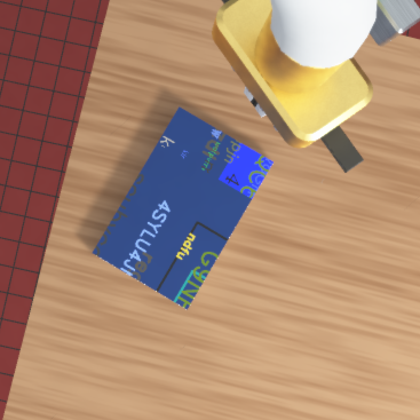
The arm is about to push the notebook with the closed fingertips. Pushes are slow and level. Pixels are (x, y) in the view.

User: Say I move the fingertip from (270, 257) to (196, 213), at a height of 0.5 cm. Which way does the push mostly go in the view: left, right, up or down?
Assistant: left

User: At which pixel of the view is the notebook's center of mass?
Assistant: (182, 207)

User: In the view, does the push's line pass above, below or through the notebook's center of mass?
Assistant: Through it

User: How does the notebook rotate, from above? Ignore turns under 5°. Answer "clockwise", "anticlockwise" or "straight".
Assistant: straight
